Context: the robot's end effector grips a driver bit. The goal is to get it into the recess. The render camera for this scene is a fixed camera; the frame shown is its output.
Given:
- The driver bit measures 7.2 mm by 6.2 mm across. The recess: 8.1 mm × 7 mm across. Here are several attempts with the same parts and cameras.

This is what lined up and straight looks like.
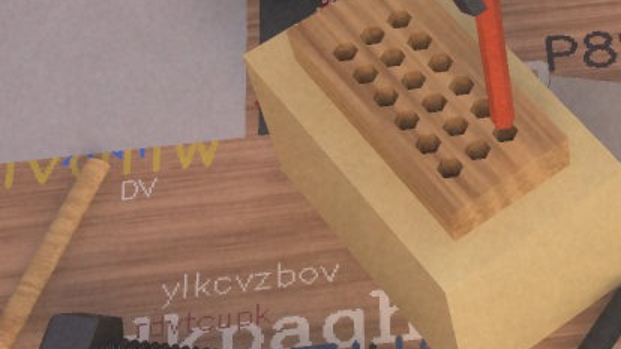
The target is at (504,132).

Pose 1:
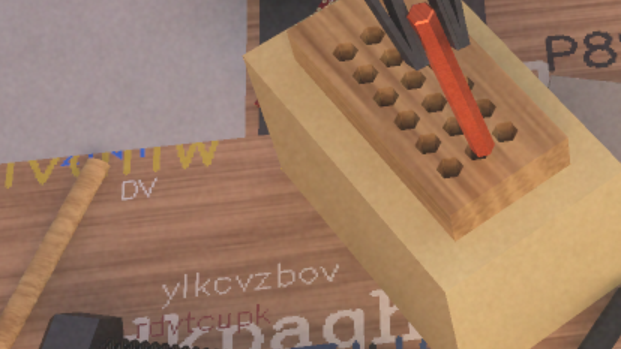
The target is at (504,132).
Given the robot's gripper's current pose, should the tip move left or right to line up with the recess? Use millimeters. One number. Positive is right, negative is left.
7.0

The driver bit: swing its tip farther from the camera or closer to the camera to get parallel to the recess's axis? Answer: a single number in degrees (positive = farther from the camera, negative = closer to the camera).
-5

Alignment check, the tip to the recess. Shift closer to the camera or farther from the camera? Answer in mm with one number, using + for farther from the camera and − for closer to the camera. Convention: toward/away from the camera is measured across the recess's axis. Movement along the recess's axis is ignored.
5.8

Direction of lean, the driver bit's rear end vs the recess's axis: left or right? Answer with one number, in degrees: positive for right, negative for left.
-8

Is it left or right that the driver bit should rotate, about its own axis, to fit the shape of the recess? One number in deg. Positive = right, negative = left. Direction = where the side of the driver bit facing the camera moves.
-1

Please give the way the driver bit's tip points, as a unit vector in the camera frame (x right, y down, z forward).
[0.11, 0.47, 0.88]

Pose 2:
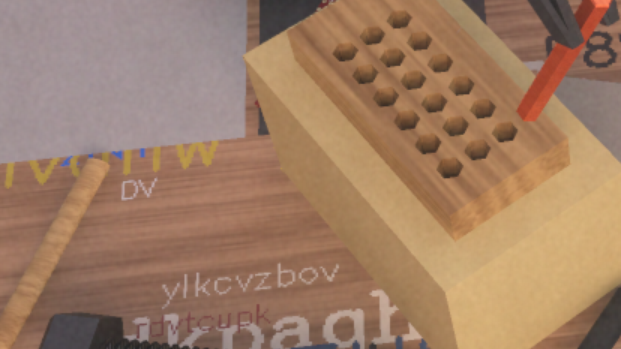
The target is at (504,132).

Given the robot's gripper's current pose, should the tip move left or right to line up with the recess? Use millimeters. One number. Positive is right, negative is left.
-7.4

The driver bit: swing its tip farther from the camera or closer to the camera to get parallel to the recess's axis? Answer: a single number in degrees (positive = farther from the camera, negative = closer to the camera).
-14

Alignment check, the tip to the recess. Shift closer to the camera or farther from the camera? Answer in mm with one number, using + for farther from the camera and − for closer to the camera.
7.2

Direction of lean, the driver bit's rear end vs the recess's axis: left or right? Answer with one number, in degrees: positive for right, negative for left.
16

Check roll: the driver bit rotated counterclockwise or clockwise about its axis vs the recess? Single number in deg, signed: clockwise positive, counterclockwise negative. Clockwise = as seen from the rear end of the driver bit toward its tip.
0

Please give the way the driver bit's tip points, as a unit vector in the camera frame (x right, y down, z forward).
[-0.32, 0.38, 0.87]
